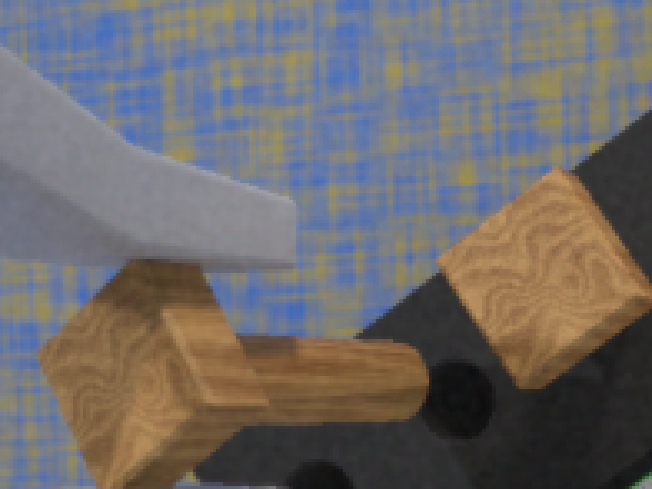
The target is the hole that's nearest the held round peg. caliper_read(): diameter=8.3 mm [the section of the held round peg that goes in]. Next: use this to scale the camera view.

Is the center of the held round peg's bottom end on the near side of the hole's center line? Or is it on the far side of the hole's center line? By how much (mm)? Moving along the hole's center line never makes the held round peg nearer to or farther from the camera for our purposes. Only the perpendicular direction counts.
Far side, 3 mm

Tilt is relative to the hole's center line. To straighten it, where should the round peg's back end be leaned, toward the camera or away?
It should be leaned toward the camera.

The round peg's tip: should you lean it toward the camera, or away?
away

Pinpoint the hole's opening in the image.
(455, 402)

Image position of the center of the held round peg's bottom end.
(395, 381)

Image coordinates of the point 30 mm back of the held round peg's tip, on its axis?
(192, 378)

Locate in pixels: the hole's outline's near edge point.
(493, 403)

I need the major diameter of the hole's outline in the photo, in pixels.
80 px

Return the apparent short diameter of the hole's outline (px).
75 px

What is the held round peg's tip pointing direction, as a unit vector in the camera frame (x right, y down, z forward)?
[0.50, -0.01, 0.86]

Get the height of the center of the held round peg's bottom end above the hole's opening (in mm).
11 mm

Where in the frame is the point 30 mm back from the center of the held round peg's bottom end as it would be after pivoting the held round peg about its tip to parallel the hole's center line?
(253, 374)
